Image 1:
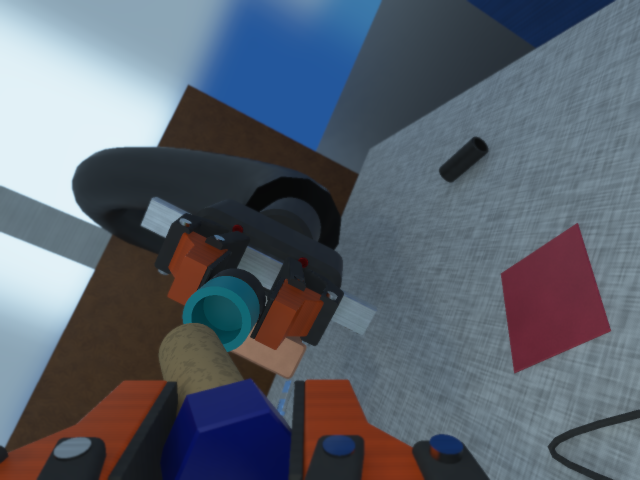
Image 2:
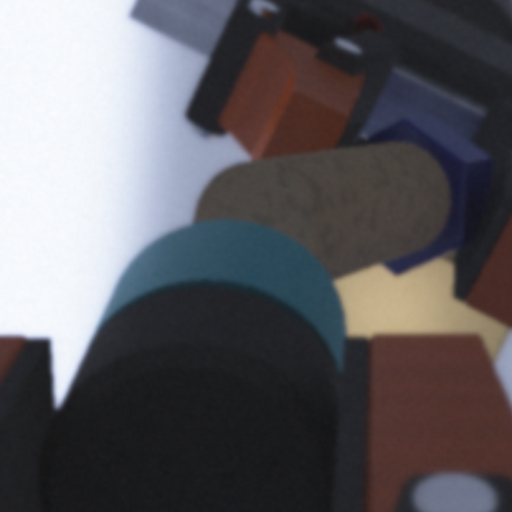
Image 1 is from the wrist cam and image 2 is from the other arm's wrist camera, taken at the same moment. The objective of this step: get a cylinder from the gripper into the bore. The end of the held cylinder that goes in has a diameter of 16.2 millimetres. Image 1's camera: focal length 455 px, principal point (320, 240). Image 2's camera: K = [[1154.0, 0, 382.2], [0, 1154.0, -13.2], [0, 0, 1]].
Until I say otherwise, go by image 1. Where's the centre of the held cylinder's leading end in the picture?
(190, 351)
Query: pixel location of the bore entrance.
(216, 320)
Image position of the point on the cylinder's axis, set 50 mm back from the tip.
(234, 460)
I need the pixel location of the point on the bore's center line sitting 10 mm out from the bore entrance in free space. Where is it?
(206, 332)
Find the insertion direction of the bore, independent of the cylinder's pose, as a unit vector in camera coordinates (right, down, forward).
[0.09, -0.19, 0.98]
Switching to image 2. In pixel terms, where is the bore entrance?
(226, 333)
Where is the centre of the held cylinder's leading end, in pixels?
(252, 232)
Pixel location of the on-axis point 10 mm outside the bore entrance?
(237, 285)
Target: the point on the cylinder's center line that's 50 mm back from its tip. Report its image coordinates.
(419, 192)
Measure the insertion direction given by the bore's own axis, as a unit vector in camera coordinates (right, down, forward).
[0.02, 0.19, -0.98]
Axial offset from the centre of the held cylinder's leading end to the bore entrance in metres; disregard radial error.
0.0238 m
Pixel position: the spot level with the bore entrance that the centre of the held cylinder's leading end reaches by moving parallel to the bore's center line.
(229, 335)
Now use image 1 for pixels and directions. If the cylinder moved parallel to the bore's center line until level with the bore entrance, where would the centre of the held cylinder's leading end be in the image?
(217, 320)
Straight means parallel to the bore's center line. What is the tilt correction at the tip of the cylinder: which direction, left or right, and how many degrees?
Right, 29.2°
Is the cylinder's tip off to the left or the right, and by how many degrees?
The left, 29.2°
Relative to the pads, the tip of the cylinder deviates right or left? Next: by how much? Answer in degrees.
Left, 22.7 deg
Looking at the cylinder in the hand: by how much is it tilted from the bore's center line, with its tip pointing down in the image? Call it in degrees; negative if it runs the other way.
1.6
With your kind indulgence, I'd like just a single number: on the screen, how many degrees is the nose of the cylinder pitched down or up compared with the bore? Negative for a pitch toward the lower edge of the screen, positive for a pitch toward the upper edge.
-1.6°
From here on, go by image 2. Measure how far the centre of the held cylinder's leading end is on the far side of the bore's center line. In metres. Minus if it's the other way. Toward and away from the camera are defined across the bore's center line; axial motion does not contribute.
0.0001
